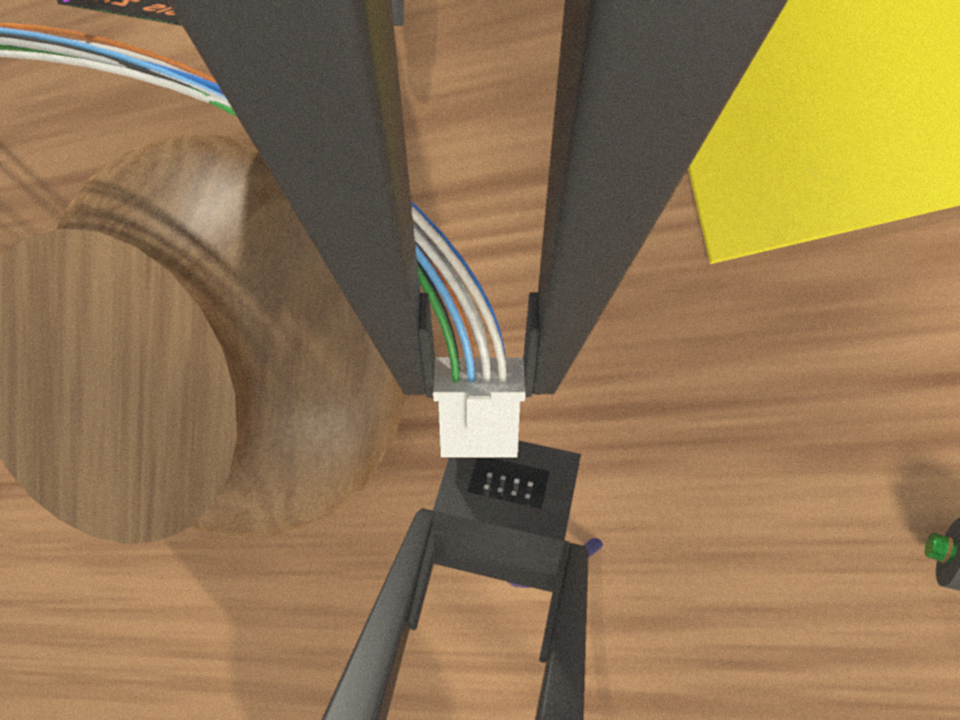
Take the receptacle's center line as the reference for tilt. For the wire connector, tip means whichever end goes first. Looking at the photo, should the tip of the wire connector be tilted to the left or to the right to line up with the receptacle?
To the left.
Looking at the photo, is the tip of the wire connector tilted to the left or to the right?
To the right.
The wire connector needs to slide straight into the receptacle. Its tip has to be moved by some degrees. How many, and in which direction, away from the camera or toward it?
9 degrees, away from the camera.
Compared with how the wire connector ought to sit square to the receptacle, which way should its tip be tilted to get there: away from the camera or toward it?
Away from the camera
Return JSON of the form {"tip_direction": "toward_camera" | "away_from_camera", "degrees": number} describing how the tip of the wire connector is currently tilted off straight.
{"tip_direction": "toward_camera", "degrees": 9}
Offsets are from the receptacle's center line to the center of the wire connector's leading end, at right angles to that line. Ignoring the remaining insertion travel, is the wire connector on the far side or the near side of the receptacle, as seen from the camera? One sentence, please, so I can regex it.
It is on the far side.
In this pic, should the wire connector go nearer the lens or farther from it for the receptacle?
Nearer
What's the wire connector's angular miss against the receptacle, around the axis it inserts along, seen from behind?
14 degrees counterclockwise
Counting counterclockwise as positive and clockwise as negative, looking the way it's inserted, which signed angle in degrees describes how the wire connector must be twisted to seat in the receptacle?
-14°
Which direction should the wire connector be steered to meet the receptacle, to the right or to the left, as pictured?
It should be steered to the right.
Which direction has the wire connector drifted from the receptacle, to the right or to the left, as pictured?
It has drifted to the left.
